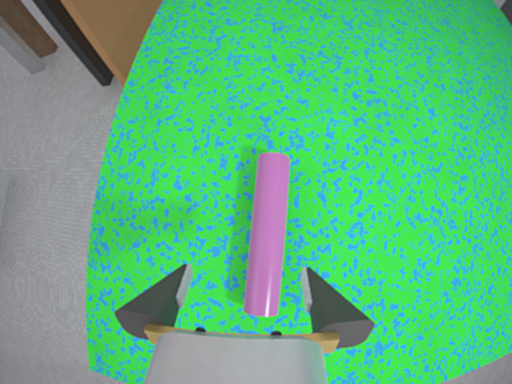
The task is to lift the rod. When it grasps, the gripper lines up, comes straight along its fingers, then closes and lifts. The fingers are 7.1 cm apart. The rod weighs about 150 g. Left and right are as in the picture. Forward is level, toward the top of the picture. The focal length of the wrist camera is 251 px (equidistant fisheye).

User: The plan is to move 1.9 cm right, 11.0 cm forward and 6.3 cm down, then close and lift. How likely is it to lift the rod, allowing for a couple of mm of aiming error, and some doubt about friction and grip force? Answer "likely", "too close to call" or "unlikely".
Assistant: unlikely

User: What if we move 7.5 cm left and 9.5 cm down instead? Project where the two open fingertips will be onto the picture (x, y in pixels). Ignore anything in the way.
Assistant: (150, 259) and (213, 264)

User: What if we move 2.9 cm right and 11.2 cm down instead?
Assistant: (246, 263) and (311, 263)

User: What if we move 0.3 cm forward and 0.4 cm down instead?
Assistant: (194, 264) and (300, 266)

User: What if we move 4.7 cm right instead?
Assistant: (263, 270) and (368, 267)
